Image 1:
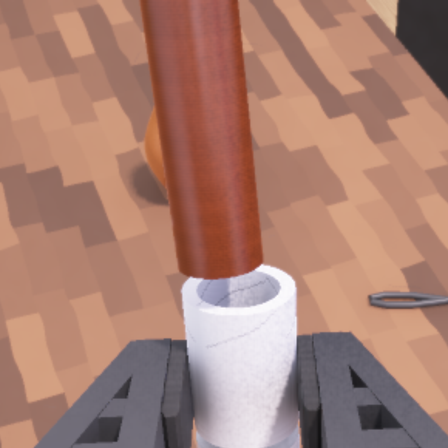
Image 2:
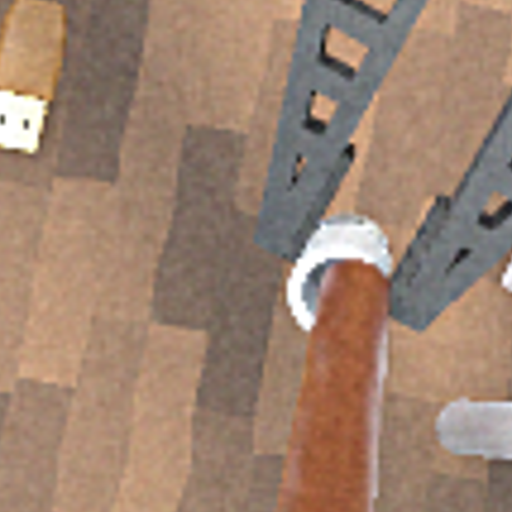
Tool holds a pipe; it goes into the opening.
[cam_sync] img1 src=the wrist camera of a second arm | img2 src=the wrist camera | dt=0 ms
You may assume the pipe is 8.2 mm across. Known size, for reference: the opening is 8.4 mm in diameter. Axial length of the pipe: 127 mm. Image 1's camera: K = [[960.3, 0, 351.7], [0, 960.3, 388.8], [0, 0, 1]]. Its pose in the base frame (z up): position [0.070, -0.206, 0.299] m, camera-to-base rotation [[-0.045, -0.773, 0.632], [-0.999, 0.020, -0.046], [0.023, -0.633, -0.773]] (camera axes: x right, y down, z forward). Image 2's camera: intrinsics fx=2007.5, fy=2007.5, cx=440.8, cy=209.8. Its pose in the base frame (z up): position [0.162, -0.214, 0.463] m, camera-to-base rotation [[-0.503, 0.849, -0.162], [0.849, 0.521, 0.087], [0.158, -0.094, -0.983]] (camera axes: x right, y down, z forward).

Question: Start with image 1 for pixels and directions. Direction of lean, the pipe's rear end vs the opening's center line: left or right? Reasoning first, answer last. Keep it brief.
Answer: Leading end at [220, 263]
20 mm back along its center line: [194, 44]
If it were straight, that would be at [205, 48]
The difference has a component of 10.8 px left
At about 11.83 px/mm, that's 10.8 / 11.83 = 0.9 mm
Its rear end leans asin(0.9 / 20) = 3° that way, so its leading end points right
Final answer: left
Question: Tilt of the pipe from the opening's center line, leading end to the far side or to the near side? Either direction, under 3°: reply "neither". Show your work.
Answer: If it were straight, the pipe would be seen about 64° from end-on
It's seen about 70° from end-on
Its rear end leans 70 - 64 = 6° to the far side, so its leading end points to the near side
Final answer: near side
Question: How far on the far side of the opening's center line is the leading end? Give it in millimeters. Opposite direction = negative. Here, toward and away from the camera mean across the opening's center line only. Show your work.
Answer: Image 1: leading end at [220, 263], opening at [238, 288]
Image 2: leading end at [354, 292], opening at [337, 292]
Let g be the gap along the axis, d the offset away from image 1's camera, and s the offset to the right in image 1
s ≈ -1.6 mm
In image 1 it looks 2.5 mm out along the axis: 0.89 g + 0.46 d = 2.5
In image 2 it looks -0.5 mm out along the axis: 0.21 g + 0.95 d - 0.22 s = -0.5
Solving: g = 3.7 mm, d = -1.7 mm
Final answer: -1.7
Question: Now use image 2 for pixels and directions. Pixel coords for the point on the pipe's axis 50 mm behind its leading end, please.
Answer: [332, 459]
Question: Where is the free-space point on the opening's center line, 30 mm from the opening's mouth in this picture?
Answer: [322, 353]
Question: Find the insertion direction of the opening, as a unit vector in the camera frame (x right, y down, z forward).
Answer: [0.00, -0.17, 0.99]
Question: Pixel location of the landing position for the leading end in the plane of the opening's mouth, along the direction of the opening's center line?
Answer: [355, 286]
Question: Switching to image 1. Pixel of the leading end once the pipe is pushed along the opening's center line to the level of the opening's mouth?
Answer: [223, 296]
